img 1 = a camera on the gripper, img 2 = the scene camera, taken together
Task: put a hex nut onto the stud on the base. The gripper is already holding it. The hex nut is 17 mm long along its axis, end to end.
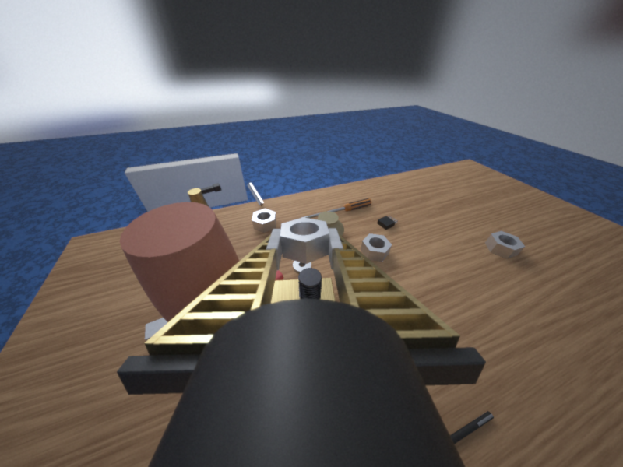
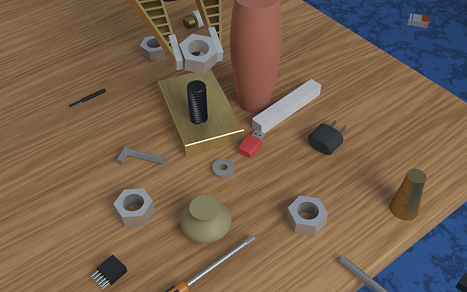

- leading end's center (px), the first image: [305, 249]
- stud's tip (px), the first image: [310, 276]
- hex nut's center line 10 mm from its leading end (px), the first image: [304, 237]
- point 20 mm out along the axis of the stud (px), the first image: [310, 260]
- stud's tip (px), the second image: [196, 85]
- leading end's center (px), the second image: [197, 59]
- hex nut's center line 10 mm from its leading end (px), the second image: [198, 52]
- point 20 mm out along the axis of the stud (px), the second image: [195, 70]
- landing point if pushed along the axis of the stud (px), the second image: [199, 85]
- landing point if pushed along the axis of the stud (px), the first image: [305, 276]
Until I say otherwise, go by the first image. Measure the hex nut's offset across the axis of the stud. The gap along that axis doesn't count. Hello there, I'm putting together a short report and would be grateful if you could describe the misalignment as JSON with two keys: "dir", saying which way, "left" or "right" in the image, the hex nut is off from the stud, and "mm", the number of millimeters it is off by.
{"dir": "left", "mm": 3.7}
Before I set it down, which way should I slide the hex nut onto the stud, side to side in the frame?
Right
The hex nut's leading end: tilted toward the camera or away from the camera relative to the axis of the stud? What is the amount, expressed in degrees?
13° toward
